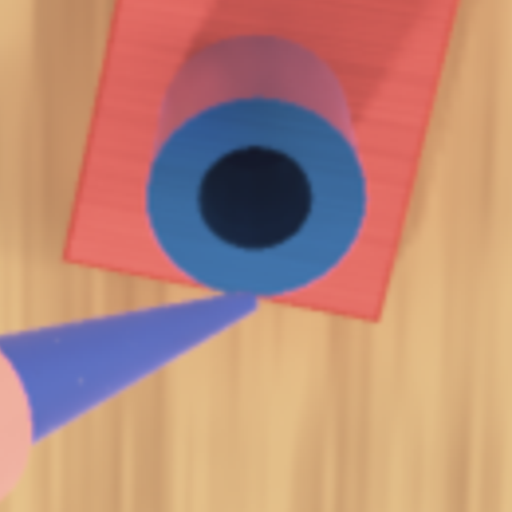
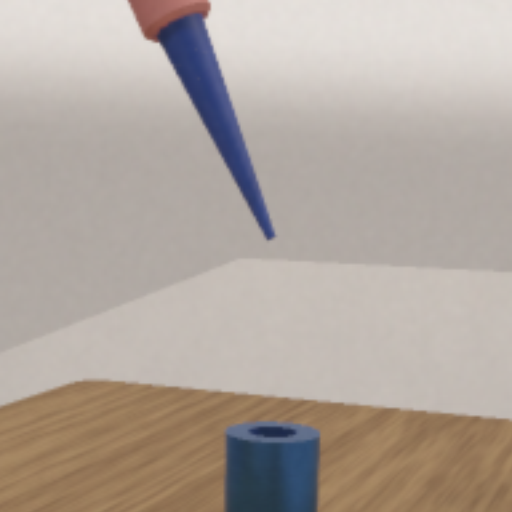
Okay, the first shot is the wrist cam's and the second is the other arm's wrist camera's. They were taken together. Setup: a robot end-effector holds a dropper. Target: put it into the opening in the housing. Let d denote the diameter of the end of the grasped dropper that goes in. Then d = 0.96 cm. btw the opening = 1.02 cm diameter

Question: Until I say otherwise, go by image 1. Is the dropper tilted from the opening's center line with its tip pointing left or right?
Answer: right
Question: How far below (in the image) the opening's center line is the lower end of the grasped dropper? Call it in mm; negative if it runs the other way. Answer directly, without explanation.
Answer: 1.1
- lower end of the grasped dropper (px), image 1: (246, 302)
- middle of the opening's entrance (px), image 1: (254, 198)
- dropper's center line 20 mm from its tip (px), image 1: (117, 350)
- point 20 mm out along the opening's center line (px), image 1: (255, 242)
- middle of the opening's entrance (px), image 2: (272, 431)
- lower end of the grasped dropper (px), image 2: (271, 238)
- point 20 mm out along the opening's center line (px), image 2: (275, 333)
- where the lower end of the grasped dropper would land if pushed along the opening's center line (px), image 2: (267, 432)
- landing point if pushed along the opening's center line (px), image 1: (245, 208)
